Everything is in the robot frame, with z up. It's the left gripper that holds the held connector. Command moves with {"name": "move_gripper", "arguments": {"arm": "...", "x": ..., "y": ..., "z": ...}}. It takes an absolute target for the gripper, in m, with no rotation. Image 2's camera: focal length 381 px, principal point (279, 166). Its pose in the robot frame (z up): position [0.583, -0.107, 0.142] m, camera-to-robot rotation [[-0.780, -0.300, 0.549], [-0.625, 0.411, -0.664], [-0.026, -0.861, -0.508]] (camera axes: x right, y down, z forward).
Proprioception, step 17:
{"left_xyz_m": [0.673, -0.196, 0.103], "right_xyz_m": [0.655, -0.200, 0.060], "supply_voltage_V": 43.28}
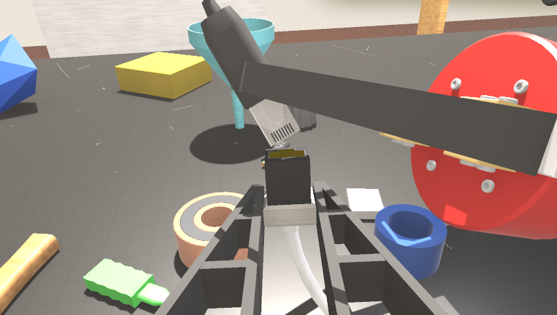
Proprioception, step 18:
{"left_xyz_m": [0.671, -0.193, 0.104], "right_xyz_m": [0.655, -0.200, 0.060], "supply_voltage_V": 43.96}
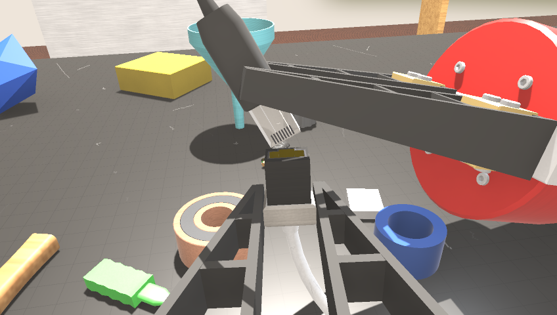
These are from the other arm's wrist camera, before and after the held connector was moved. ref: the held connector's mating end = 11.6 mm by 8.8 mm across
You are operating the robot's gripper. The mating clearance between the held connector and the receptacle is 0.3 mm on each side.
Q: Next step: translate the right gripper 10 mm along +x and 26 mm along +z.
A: {"name": "move_gripper", "arguments": {"arm": "right", "x": 0.665, "y": -0.200, "z": 0.086}}
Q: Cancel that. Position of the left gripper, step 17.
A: [0.673, -0.196, 0.103]
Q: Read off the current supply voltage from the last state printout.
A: 43.96 V
